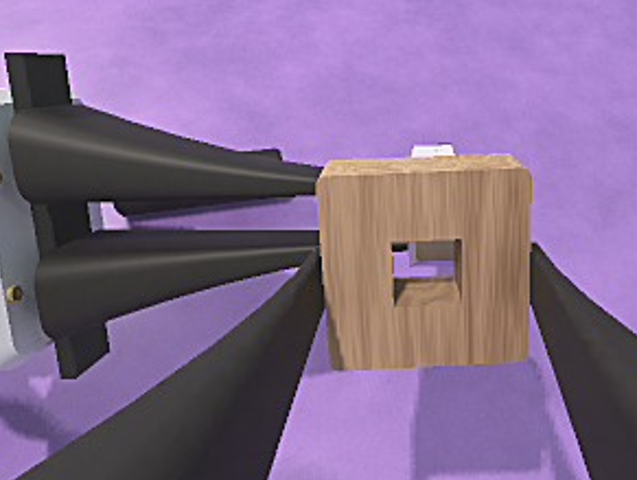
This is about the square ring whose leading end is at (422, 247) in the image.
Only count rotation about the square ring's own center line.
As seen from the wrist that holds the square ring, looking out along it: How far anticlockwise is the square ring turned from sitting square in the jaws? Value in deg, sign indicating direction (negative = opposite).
-0.1
